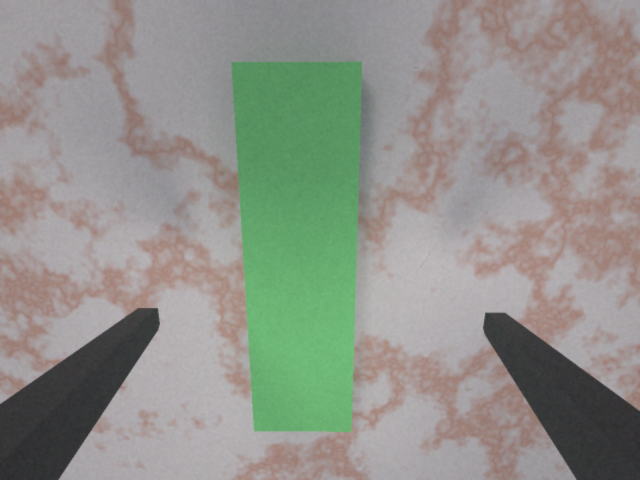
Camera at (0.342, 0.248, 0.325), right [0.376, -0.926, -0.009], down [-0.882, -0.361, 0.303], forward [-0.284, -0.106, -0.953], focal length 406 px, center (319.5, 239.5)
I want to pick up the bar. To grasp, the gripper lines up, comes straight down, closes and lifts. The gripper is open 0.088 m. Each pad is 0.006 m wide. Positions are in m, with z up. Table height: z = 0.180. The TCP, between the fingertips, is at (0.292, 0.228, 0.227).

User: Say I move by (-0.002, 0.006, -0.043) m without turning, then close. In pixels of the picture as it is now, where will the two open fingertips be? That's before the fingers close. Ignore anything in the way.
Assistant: (185, 259) and (422, 262)

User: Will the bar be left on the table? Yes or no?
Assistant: No

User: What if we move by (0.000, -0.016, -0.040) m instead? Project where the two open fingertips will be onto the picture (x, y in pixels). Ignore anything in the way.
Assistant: (243, 279) and (482, 282)

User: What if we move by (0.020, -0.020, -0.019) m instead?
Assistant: (263, 256) and (550, 259)

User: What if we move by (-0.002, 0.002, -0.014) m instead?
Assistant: (167, 297) and (455, 300)

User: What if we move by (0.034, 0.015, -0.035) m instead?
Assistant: (182, 162) and (452, 165)

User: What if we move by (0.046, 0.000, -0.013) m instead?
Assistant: (222, 153) and (549, 156)

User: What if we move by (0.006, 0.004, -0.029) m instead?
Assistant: (184, 256) and (448, 260)
